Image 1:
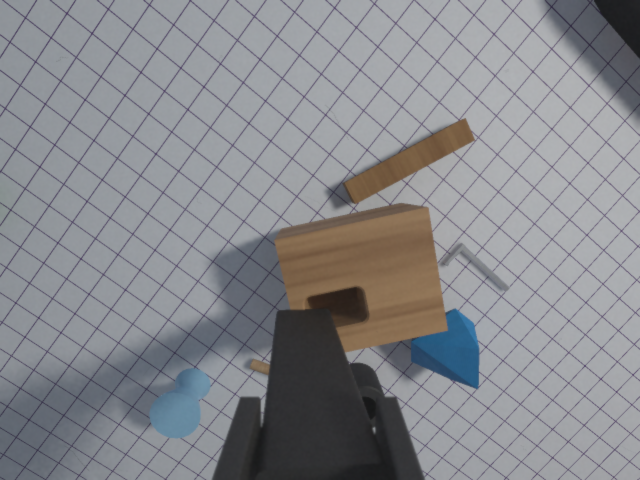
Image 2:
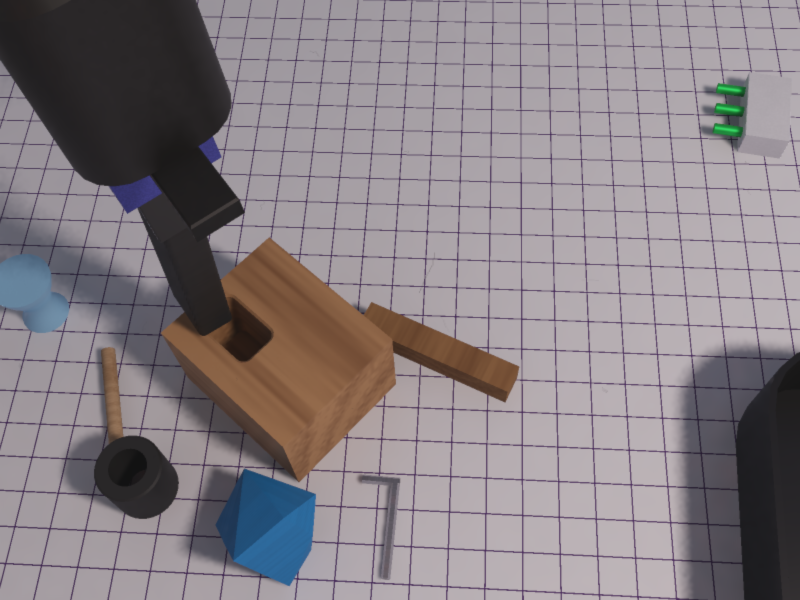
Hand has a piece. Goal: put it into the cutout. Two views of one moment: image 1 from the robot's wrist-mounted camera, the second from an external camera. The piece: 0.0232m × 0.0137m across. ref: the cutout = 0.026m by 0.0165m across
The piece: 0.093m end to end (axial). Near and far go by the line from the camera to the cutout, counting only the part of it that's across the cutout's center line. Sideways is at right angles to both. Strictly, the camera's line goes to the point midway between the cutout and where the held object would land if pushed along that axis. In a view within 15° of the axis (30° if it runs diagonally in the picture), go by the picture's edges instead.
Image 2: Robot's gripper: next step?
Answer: Tilt the piece's tail end 3° left, pivoting on its tip. Twist it 12° counterclockwise, as seen from its tail end. Shift the piece 7.6 mm right and 13.2 mm towards the camera. Then push it straight in.
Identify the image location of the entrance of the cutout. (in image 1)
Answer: (336, 310)
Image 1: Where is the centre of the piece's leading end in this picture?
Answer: (303, 324)
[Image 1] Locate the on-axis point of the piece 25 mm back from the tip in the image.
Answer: (306, 347)
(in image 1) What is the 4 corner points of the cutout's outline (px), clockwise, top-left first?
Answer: (302, 298), (361, 286), (368, 321), (310, 334)
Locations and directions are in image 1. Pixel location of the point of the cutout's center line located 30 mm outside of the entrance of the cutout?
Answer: (343, 338)
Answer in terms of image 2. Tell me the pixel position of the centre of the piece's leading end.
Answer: (202, 305)
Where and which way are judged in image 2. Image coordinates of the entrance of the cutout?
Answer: (235, 327)
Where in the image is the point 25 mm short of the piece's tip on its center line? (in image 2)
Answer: (190, 273)
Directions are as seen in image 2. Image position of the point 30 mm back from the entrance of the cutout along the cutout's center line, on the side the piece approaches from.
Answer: (218, 289)
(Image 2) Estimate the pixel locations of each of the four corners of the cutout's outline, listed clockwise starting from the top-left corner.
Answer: (195, 321), (228, 292), (275, 333), (242, 364)
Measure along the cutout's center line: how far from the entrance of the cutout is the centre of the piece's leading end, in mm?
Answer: 2.1 mm
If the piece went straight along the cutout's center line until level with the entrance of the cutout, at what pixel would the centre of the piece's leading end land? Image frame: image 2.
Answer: (203, 308)
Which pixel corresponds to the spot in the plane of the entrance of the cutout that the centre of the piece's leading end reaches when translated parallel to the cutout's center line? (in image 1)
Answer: (303, 322)
